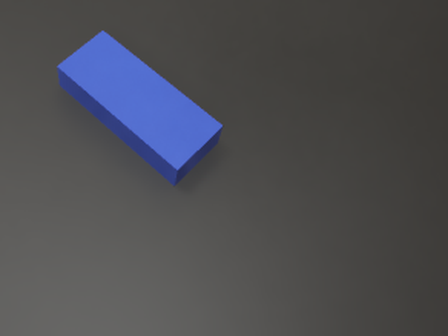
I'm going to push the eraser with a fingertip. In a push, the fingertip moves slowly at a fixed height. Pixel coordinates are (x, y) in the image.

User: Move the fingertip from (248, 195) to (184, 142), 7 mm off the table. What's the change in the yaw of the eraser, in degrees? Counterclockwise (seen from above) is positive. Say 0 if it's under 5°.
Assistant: 0
